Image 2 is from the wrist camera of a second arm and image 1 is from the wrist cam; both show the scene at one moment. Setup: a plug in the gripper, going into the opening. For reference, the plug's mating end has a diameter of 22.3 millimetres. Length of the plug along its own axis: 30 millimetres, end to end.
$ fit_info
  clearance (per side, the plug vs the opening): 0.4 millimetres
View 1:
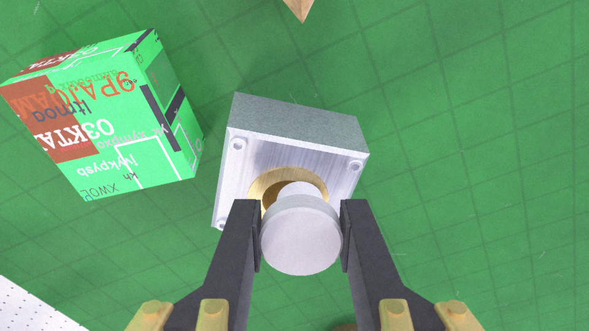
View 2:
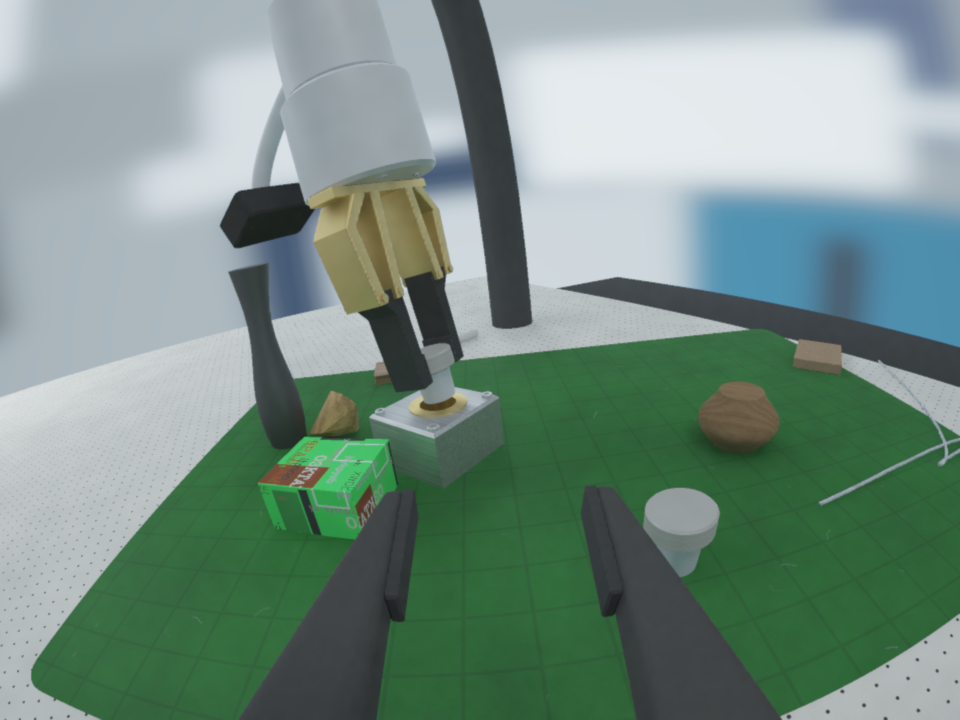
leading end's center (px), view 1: (299, 201)
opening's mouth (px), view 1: (287, 200)
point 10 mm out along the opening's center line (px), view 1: (288, 216)
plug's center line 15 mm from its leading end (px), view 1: (300, 221)
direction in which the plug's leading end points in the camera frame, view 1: [0.00, -0.44, 0.90]
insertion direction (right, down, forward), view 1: [-0.04, -0.59, 0.81]
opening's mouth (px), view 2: (437, 402)
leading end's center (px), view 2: (439, 396)
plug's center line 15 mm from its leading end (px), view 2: (432, 374)
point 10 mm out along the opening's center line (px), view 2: (435, 388)
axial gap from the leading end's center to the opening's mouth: 2 mm
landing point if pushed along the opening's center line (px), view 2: (440, 399)
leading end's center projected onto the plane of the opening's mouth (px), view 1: (299, 198)

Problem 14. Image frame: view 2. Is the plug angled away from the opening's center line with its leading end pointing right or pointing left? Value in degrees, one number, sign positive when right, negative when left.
10

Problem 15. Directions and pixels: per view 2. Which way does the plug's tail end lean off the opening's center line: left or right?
left

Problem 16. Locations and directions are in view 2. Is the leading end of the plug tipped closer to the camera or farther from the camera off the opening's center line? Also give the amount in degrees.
3° closer

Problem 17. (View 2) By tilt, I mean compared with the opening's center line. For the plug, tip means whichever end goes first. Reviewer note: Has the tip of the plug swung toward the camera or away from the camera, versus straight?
The tip has swung 3° toward the camera.

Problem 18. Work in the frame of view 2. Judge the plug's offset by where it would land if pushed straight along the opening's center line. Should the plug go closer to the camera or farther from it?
Closer
